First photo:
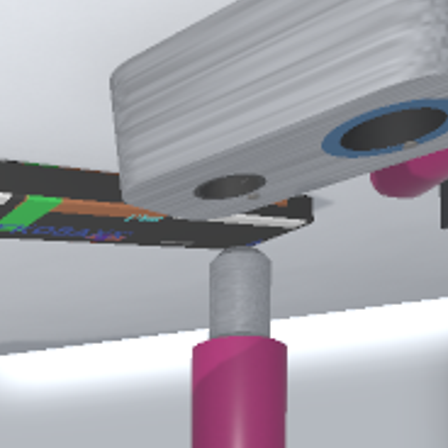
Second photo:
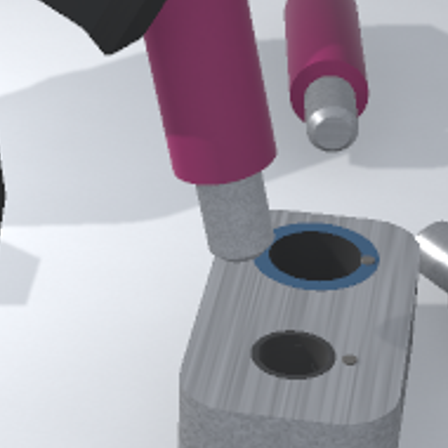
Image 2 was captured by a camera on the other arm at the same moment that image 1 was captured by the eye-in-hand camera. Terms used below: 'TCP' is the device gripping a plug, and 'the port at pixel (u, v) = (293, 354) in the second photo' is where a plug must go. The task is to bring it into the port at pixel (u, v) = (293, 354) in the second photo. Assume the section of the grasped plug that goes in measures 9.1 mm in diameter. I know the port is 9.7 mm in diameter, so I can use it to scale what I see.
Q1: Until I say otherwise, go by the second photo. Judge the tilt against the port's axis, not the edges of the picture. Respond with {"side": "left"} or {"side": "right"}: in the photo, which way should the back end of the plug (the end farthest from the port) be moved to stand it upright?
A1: {"side": "right"}
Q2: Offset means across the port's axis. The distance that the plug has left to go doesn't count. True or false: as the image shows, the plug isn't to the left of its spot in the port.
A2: False
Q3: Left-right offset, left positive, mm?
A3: 7.4 mm
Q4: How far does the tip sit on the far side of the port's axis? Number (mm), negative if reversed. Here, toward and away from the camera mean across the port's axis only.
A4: 6.4
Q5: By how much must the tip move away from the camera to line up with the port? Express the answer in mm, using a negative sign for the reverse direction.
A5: -6.4
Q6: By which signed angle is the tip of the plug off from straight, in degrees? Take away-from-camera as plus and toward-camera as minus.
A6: -2°
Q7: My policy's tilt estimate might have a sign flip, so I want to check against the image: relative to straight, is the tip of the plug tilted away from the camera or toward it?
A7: The tip is tilted toward the camera.
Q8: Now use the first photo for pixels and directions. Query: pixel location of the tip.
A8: (240, 255)
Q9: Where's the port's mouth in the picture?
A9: (229, 187)
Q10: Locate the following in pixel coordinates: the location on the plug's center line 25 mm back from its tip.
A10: (238, 424)
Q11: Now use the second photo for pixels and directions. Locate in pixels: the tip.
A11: (243, 250)
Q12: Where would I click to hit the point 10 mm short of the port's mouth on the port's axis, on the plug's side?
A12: (296, 293)
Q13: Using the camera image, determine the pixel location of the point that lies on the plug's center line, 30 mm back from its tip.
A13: (202, 50)
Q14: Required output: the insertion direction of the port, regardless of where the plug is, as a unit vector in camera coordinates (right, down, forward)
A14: [-0.02, 0.86, 0.50]
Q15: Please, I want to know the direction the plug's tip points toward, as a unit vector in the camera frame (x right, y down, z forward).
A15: [0.19, 0.87, 0.45]
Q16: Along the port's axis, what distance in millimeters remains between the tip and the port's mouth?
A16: 12.3 mm
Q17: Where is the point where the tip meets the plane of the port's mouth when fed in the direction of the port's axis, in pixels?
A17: (240, 325)
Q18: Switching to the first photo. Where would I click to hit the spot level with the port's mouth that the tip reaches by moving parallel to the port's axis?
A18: (232, 165)
